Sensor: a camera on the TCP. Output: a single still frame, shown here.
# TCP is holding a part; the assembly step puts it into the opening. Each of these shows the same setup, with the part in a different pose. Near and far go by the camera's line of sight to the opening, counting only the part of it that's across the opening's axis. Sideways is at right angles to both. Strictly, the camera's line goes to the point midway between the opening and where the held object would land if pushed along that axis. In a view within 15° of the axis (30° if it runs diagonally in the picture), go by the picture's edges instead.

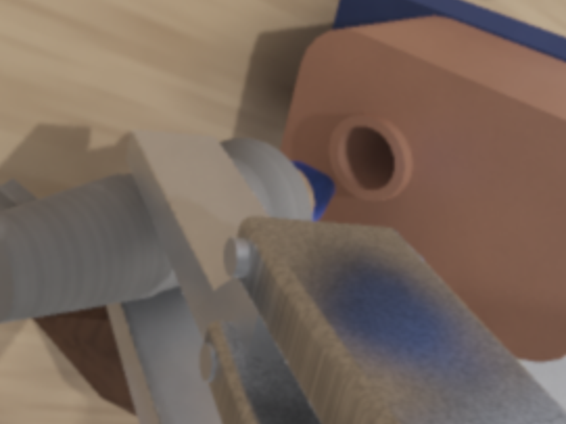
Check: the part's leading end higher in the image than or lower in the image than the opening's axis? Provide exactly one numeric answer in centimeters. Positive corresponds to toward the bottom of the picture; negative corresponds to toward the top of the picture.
0.33
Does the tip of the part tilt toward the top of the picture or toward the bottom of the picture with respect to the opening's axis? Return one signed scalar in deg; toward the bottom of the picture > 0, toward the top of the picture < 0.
0
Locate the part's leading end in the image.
(324, 186)

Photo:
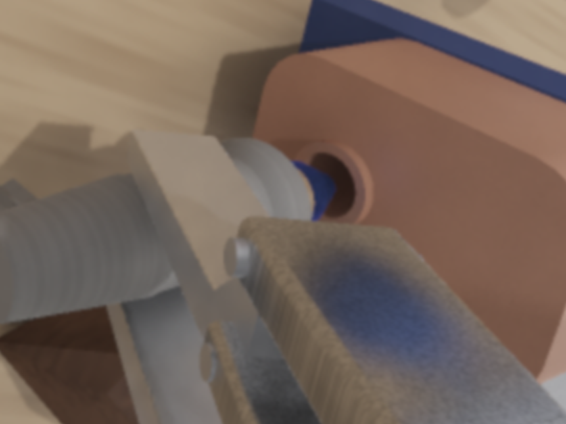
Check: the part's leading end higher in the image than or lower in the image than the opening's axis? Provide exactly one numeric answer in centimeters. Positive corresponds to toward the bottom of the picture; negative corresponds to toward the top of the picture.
0.00
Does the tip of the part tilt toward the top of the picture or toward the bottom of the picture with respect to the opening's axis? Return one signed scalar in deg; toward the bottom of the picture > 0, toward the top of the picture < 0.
0
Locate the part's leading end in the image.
(324, 185)

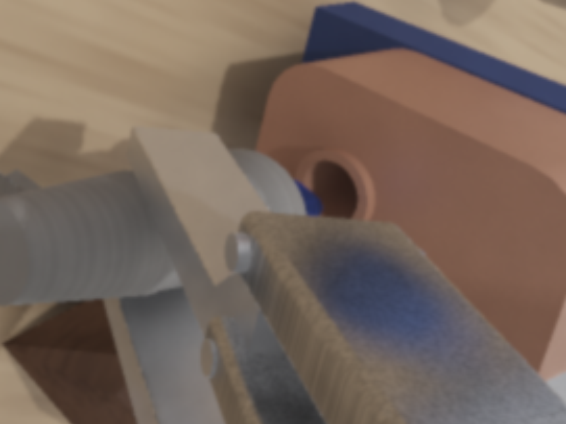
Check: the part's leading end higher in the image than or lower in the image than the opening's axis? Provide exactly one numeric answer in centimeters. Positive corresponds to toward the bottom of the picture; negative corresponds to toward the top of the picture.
0.17
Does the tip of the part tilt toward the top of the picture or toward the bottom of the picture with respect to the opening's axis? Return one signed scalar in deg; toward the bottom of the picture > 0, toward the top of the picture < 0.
4
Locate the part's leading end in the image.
(311, 206)

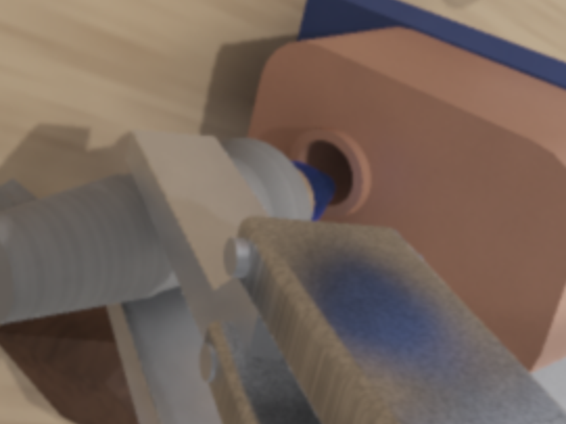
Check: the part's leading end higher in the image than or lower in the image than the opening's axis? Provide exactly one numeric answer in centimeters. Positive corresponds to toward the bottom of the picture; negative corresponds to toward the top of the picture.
0.24
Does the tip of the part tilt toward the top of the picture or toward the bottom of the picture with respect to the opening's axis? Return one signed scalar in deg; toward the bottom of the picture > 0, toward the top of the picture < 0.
0
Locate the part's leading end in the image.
(324, 185)

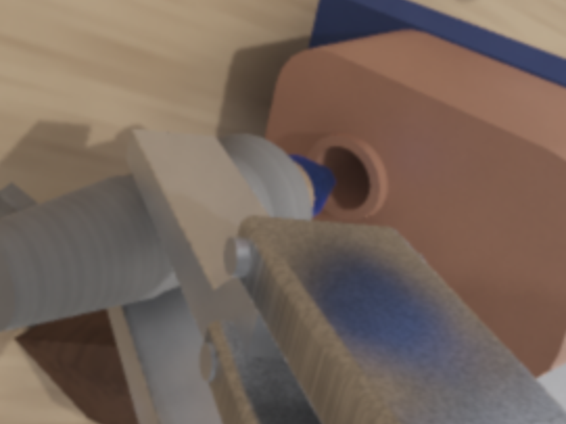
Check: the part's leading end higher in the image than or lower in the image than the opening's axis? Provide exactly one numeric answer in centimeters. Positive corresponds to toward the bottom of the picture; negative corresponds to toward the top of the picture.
-0.09
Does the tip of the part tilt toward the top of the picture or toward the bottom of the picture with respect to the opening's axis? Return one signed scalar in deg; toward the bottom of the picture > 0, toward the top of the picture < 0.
0
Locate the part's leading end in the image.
(323, 178)

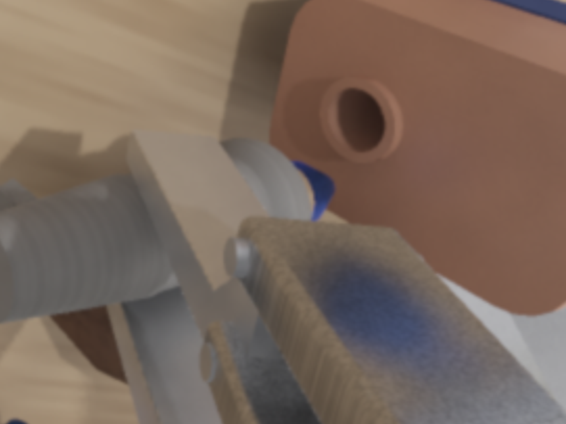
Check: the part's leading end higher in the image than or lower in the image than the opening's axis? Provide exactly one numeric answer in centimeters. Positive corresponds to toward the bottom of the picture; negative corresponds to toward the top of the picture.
1.11
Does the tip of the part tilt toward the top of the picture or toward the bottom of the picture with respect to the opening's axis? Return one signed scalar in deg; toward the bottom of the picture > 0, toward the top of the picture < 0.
0
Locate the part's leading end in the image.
(324, 185)

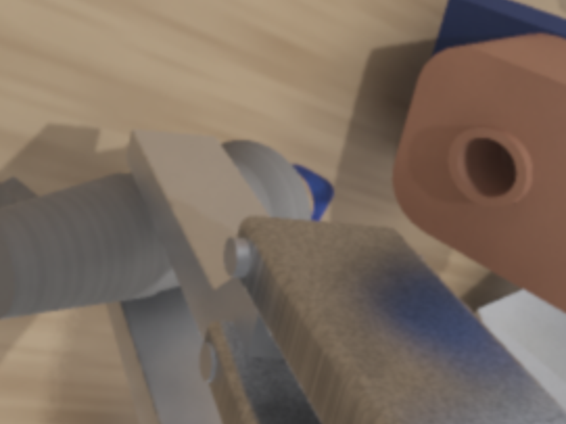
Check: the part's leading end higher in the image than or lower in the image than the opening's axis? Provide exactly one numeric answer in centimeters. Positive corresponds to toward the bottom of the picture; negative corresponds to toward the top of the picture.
-0.40
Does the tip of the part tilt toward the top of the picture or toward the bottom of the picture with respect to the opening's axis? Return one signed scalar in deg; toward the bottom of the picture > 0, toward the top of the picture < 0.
1
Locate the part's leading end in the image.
(322, 190)

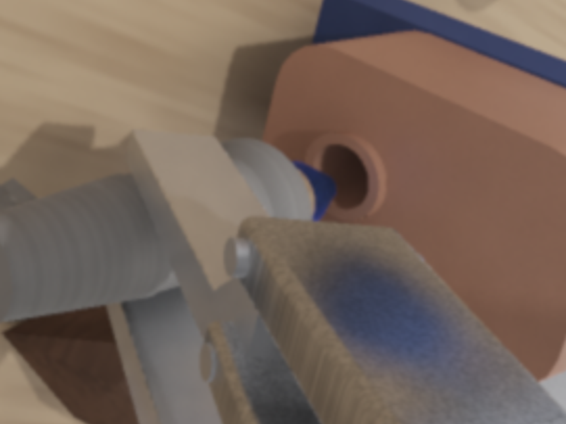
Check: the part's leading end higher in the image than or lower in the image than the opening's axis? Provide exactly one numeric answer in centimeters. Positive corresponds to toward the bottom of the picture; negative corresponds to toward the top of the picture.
0.12
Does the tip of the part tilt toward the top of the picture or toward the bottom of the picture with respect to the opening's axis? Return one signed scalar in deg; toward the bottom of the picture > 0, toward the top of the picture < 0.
0
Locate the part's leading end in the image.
(325, 186)
